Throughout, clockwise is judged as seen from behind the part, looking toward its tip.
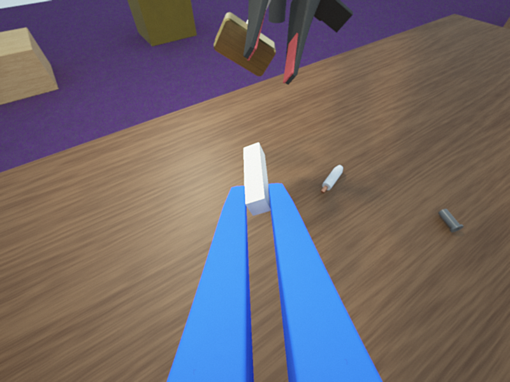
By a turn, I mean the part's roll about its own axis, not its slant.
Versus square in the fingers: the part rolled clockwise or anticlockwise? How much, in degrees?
anticlockwise, 19 deg

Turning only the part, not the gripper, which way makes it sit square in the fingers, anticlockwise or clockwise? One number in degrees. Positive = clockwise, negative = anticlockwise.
+19
